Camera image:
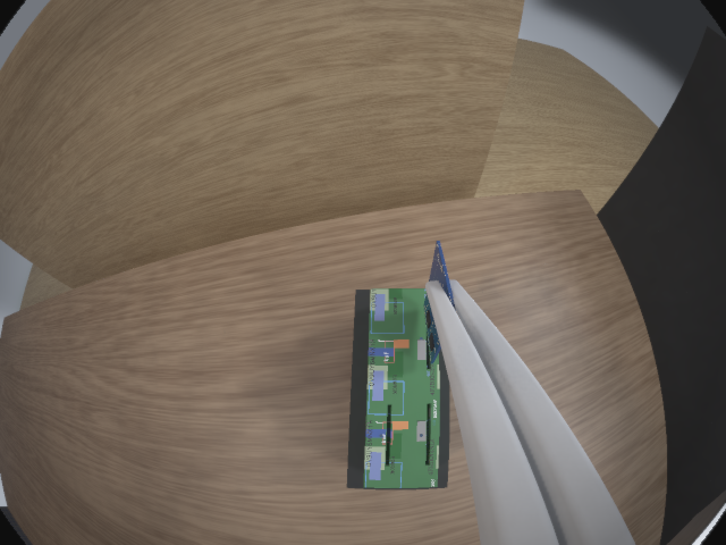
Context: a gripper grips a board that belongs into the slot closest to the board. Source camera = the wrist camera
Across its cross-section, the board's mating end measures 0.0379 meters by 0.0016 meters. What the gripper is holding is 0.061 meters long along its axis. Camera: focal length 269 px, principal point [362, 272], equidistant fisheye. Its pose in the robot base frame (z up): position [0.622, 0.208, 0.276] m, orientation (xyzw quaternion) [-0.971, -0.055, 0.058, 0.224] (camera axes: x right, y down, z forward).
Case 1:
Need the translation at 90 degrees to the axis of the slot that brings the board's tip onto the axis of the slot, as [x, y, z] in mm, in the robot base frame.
[0.8, -1.5, 0.0]
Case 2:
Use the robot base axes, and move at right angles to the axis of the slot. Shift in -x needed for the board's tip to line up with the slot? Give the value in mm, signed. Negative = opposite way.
-0.8
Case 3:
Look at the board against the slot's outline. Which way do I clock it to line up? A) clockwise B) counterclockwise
A
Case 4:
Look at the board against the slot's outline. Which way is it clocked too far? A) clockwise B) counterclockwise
B
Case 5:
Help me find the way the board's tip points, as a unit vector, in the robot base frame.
[0.02, -0.18, -0.98]
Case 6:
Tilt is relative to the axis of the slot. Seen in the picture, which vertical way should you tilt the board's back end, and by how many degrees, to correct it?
Down, 10.2°
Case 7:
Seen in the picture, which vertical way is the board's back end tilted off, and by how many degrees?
Up, 10.2°
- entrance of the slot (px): [427, 338]
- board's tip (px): [428, 333]
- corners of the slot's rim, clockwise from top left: [425, 309], [428, 309], [430, 369], [426, 369]
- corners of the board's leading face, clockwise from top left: [423, 306], [425, 306], [433, 363], [430, 363]
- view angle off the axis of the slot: 14.6 deg
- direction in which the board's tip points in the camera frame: [0.08, 0.59, 0.80]
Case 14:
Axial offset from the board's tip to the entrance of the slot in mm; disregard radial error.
Hard to tell from nearly end-on: probably 0 to 12 mm. A side view would help.
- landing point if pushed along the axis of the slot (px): [426, 336]
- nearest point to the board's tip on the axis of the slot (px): [429, 336]
